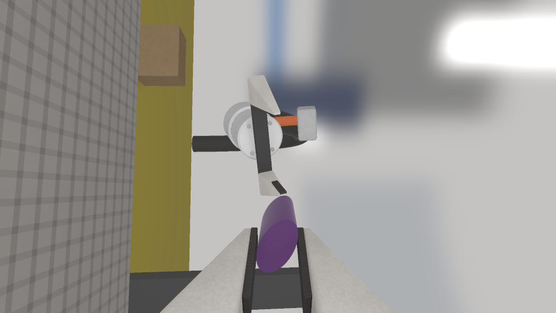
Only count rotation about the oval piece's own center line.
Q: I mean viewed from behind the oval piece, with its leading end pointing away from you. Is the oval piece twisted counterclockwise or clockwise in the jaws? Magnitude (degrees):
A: 28° clockwise
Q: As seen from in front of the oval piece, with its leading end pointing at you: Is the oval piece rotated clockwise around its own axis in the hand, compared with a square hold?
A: no
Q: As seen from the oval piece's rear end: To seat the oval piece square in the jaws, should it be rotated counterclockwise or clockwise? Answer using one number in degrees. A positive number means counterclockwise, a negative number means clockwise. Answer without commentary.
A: 28
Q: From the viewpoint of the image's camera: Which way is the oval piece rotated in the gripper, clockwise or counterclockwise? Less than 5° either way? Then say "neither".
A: clockwise
